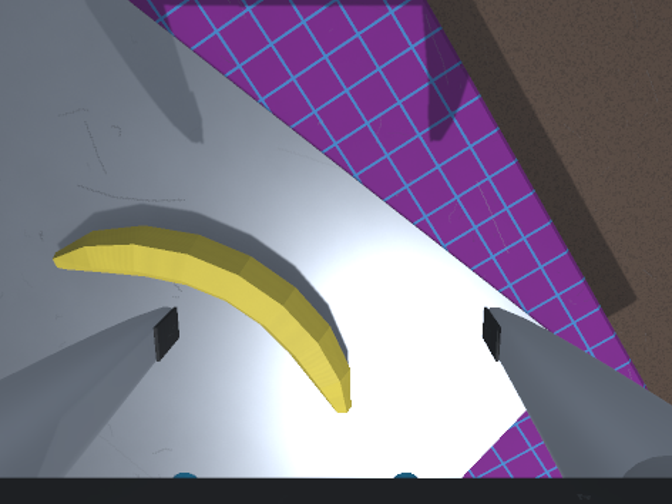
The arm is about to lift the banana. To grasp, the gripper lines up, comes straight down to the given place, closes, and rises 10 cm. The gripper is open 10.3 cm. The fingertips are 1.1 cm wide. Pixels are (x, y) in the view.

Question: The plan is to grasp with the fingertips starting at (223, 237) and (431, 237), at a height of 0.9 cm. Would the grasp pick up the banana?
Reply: No
